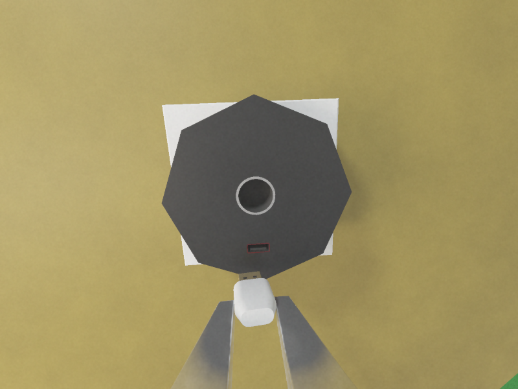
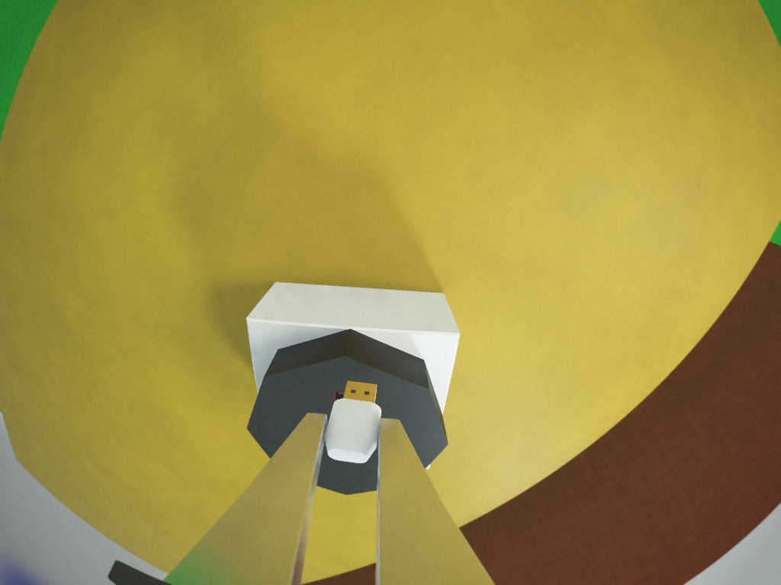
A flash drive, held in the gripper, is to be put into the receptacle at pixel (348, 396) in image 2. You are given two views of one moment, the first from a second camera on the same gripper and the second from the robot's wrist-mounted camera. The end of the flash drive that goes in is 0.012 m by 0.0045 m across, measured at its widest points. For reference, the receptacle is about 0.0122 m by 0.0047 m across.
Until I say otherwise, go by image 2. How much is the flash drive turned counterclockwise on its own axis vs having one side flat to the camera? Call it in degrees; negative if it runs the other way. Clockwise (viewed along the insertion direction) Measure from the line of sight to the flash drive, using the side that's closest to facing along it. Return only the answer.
7
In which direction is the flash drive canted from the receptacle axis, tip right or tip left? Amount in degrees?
4° right
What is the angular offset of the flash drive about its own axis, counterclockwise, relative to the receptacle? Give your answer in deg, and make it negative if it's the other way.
0
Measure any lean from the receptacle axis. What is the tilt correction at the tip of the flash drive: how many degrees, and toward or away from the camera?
7° away from the camera
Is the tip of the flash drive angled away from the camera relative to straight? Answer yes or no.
no
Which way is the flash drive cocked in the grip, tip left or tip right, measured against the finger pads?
right
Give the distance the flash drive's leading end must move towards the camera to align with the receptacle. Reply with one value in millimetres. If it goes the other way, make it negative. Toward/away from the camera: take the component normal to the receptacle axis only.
-13.1
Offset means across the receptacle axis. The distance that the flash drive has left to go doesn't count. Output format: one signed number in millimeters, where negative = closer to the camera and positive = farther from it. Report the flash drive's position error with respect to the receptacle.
-13.1
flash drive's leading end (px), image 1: [249, 276]
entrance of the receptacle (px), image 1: [258, 248]
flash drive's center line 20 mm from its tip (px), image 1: [253, 297]
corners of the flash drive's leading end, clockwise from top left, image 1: [238, 273], [259, 270], [260, 278], [238, 281]
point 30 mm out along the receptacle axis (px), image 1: [262, 280]
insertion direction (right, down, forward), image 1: [-0.06, -0.24, 0.97]
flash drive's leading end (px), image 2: [362, 386]
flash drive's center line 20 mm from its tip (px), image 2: [354, 424]
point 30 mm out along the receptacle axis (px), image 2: [341, 447]
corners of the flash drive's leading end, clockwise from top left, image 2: [347, 380], [377, 383], [376, 391], [347, 387]
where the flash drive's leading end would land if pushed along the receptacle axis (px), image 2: [363, 374]
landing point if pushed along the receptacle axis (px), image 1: [249, 268]
